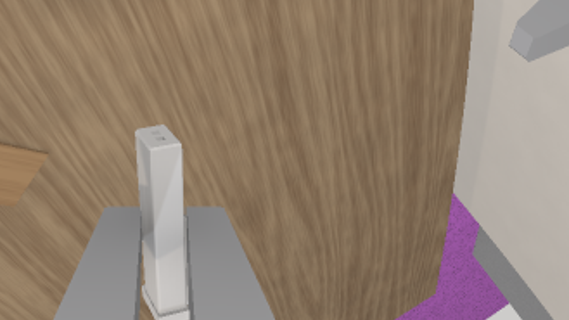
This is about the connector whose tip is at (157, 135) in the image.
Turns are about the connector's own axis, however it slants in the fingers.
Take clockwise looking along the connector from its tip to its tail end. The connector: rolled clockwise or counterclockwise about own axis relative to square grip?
counterclockwise

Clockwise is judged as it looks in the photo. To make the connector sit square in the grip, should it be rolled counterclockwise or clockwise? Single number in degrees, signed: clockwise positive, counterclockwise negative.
18.9

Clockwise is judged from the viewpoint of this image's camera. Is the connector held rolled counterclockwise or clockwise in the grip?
counterclockwise

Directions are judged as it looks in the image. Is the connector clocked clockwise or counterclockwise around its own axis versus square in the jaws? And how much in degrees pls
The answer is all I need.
counterclockwise, 18.9°
